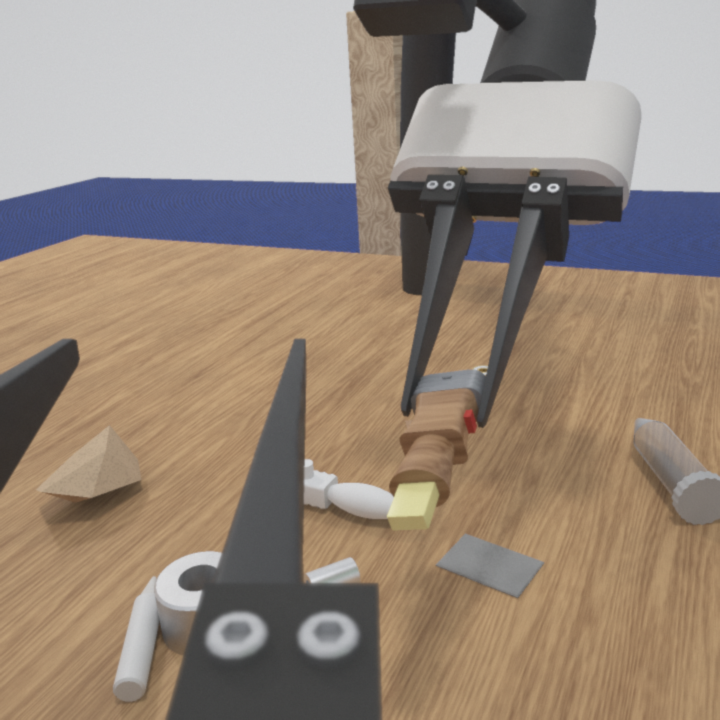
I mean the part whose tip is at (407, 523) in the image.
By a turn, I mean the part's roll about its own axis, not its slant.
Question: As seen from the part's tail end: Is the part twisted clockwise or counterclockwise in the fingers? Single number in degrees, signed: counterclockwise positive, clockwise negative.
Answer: -13
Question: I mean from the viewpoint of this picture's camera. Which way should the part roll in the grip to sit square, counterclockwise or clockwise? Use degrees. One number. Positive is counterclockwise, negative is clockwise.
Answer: -13
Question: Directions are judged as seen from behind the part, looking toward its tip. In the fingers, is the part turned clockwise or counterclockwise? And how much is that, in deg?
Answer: clockwise, 13°
